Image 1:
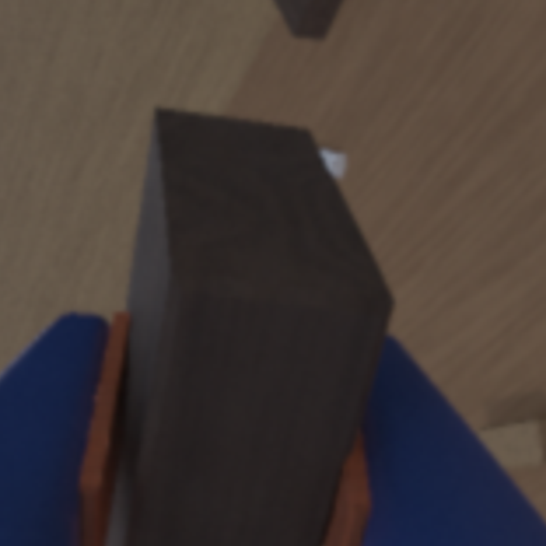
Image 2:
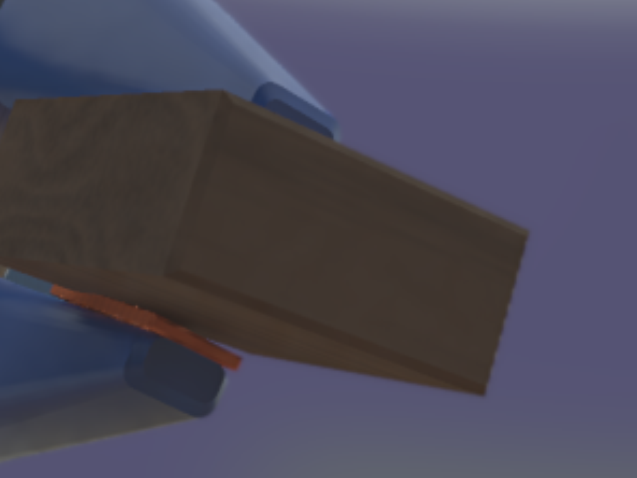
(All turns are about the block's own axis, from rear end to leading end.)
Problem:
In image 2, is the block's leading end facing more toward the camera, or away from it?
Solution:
toward
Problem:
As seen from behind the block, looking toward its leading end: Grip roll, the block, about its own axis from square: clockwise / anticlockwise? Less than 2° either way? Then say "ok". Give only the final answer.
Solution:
clockwise
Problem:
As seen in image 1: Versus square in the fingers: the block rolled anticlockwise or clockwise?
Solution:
clockwise
